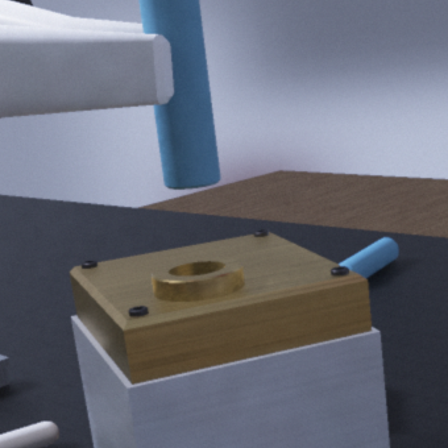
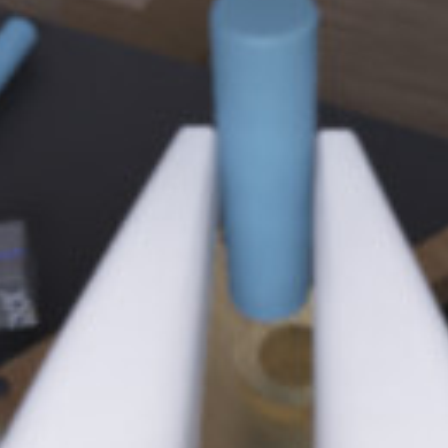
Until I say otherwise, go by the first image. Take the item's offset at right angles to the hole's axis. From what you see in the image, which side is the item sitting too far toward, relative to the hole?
The right
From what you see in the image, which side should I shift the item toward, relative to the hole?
The left
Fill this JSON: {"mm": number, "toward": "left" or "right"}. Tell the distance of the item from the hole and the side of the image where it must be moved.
{"mm": 2, "toward": "left"}
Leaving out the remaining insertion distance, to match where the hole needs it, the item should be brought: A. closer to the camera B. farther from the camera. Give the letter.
A
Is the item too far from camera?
Yes
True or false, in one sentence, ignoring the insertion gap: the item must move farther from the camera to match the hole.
False, it must not move farther from the camera.
